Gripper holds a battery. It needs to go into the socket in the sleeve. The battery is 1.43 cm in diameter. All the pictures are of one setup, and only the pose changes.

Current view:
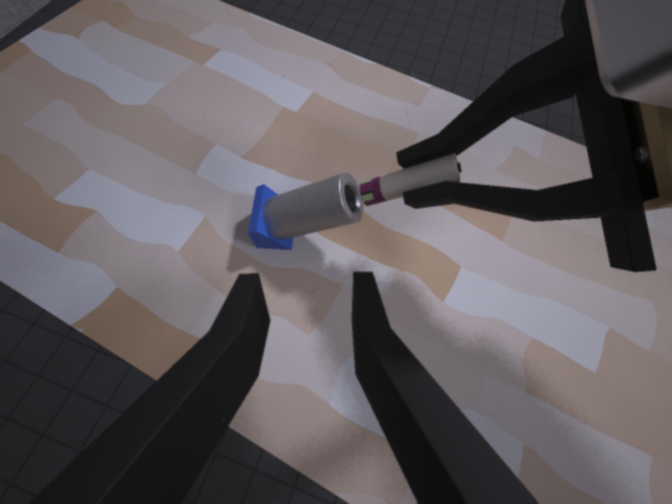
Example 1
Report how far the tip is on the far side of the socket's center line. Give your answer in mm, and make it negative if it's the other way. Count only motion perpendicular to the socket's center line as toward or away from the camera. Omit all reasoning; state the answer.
0

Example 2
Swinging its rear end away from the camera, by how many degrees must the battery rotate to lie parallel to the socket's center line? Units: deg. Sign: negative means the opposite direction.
0
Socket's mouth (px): (352, 197)
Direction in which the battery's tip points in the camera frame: [-0.86, 0.15, 0.49]
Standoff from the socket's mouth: 8 mm

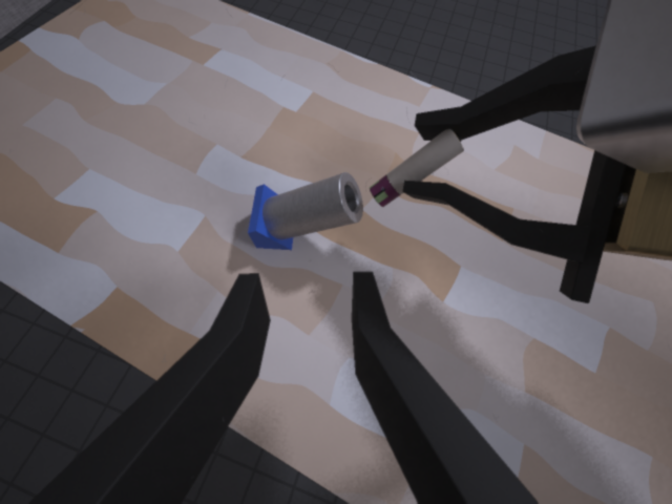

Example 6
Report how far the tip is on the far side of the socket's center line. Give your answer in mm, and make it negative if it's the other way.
5
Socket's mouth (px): (352, 197)
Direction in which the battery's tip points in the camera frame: [-0.75, 0.50, 0.43]
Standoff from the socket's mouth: 13 mm

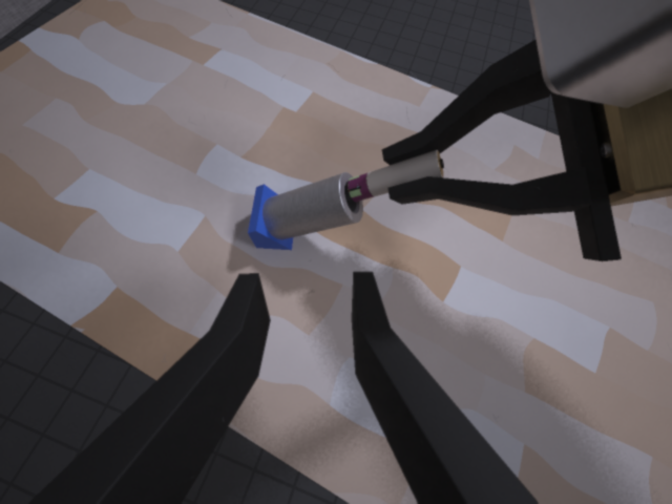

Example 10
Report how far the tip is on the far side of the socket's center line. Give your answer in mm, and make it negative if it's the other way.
3

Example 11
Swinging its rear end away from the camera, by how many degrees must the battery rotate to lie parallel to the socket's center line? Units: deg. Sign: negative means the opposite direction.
1
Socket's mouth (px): (352, 197)
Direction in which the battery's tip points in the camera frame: [-0.85, 0.15, 0.50]
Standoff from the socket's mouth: 0 mm

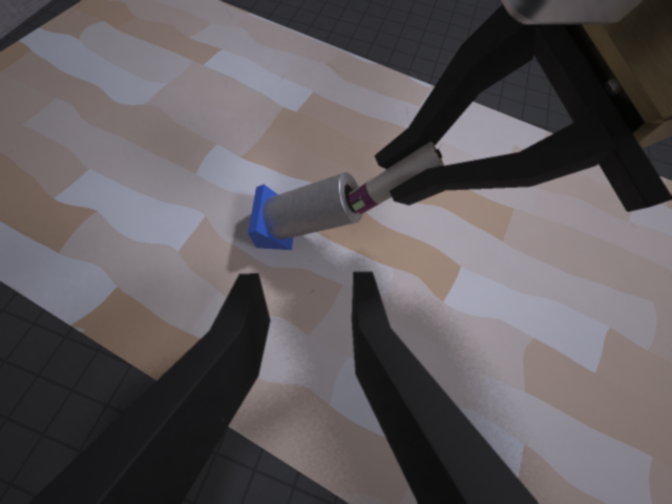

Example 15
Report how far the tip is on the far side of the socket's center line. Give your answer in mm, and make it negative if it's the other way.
-1

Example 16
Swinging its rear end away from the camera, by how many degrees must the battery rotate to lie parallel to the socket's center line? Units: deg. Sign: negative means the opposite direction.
1
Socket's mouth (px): (352, 197)
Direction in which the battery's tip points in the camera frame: [-0.75, 0.38, 0.53]
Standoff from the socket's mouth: 2 mm

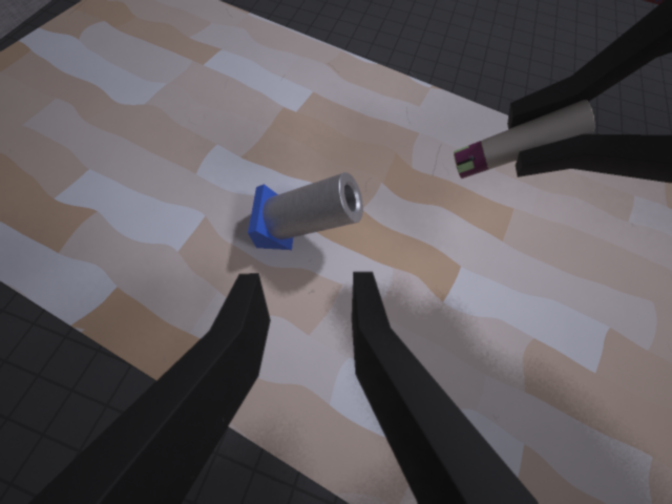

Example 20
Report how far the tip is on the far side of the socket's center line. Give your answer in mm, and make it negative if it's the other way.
4

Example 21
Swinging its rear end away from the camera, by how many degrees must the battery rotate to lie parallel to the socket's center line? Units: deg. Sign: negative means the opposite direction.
1
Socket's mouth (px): (352, 197)
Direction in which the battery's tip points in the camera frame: [-0.82, 0.22, 0.52]
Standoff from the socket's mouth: 57 mm

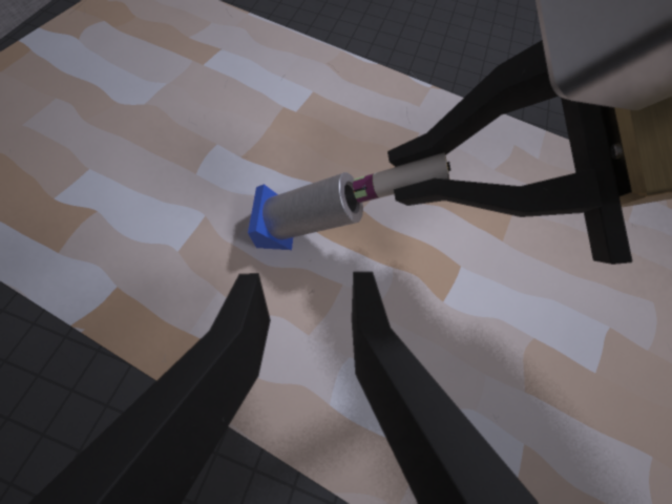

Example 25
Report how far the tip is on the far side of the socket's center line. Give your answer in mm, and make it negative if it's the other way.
2

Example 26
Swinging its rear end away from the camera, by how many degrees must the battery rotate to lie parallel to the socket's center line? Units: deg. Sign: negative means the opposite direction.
-4
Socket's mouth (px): (352, 197)
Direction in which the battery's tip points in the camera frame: [-0.89, 0.15, 0.43]
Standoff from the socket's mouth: 3 mm

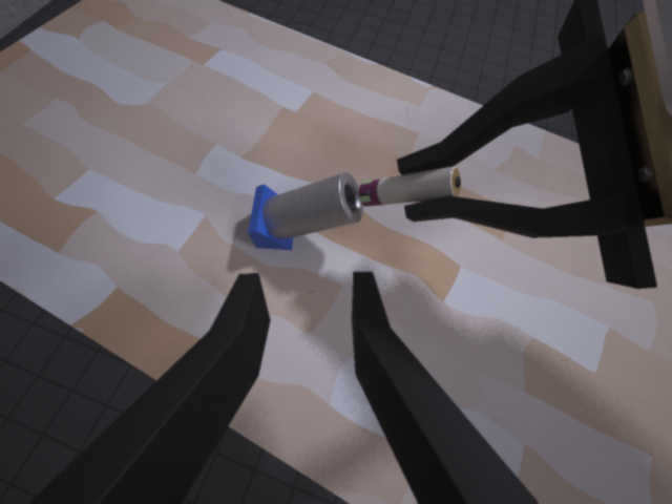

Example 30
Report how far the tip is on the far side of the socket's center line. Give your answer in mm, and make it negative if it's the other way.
0

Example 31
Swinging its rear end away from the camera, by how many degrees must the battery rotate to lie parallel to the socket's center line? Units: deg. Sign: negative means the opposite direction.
13
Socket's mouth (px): (352, 197)
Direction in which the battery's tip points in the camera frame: [-0.76, -0.03, 0.65]
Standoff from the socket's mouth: 8 mm

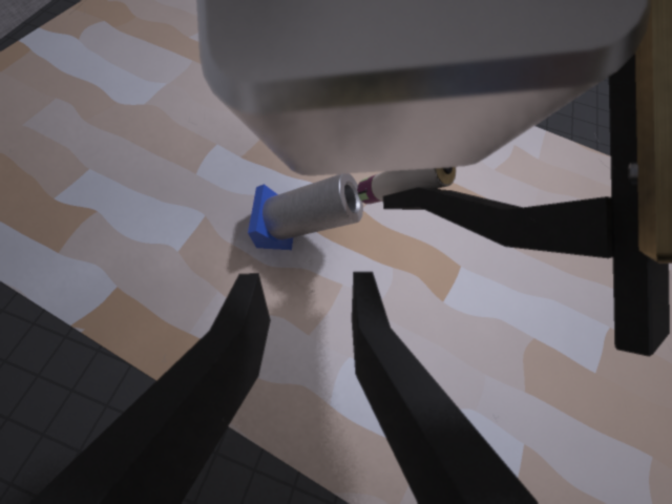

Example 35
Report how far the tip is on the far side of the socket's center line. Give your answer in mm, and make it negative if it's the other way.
-4

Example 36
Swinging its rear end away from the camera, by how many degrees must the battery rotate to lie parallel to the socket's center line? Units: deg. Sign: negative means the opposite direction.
29
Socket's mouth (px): (352, 197)
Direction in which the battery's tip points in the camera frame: [-0.54, 0.00, 0.84]
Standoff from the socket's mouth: 11 mm
